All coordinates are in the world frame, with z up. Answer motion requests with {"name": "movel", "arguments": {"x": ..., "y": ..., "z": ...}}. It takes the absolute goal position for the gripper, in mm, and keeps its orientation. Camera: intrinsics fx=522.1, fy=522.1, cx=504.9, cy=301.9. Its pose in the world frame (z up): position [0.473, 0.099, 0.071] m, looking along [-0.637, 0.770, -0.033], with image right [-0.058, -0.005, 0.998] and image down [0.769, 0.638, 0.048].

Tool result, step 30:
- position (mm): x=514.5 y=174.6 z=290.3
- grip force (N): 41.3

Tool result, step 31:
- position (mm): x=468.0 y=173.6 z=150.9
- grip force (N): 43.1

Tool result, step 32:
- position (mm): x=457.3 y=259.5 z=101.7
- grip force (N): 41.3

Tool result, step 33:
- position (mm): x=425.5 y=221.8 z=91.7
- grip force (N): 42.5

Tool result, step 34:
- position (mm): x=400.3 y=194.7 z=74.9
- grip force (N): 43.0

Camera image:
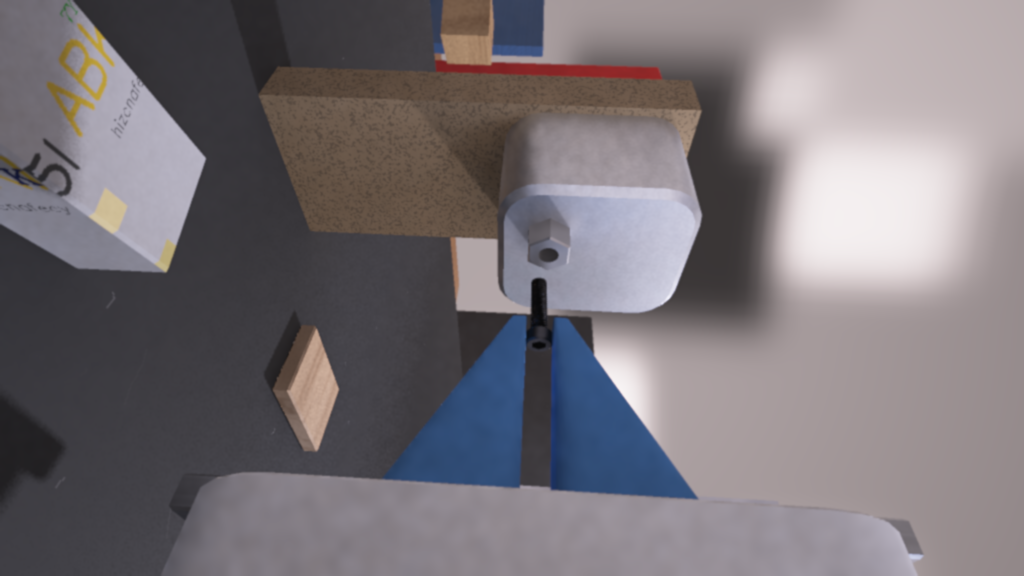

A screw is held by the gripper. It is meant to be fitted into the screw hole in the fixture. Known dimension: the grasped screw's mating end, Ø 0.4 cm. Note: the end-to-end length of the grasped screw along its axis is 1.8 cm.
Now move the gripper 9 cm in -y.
{"name": "movel", "arguments": {"x": 400.3, "y": 104.7, "z": 74.9}}

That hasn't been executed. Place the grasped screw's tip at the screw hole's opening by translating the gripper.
{"name": "movel", "arguments": {"x": 400.0, "y": 185.6, "z": 76.6}}

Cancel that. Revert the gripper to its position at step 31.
{"name": "movel", "arguments": {"x": 468.0, "y": 173.6, "z": 150.9}}
